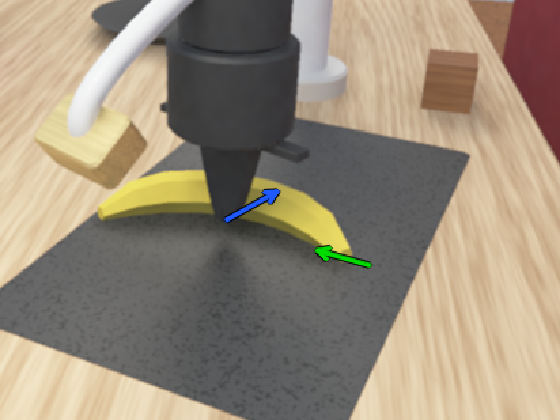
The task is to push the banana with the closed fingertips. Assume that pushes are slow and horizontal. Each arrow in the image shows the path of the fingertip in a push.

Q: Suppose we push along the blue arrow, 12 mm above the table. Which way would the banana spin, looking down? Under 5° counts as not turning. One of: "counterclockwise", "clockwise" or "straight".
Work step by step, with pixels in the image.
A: The push goes from (226, 219) to (276, 191).
In the image, it goes mostly right.
The center of mass is at (230, 202).
The push's line passes below the center of mass.
Pushing right, below the center of mass, turns it counterclockwise.
Answer: counterclockwise
